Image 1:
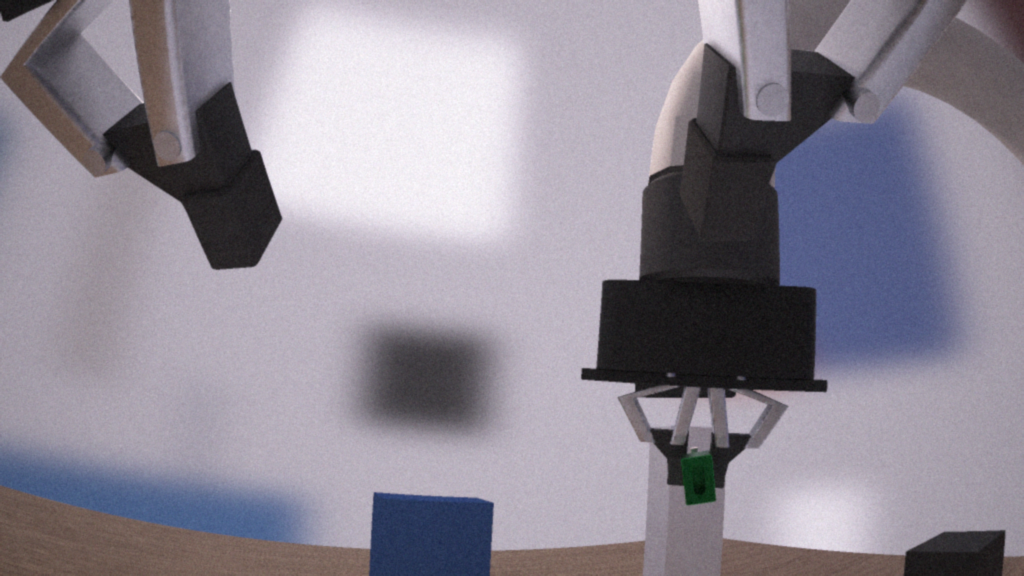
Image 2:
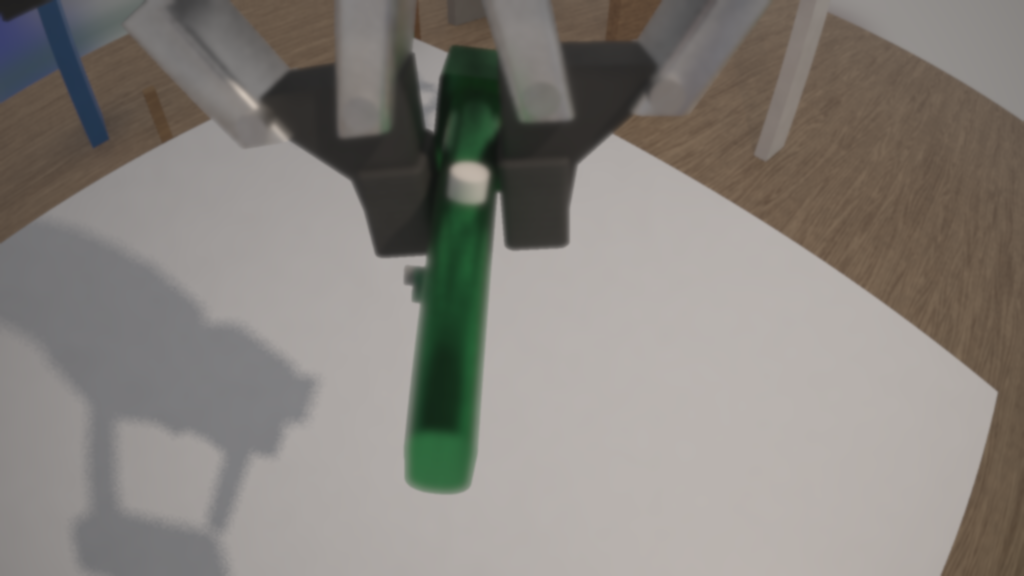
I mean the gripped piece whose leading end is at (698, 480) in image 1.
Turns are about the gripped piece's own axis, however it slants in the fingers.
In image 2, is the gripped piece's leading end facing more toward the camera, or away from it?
Away
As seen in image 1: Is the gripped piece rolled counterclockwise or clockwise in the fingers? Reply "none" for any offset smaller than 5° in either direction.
Counterclockwise
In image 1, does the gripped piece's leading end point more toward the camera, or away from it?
Toward
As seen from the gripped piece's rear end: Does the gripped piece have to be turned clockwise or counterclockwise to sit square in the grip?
Counterclockwise
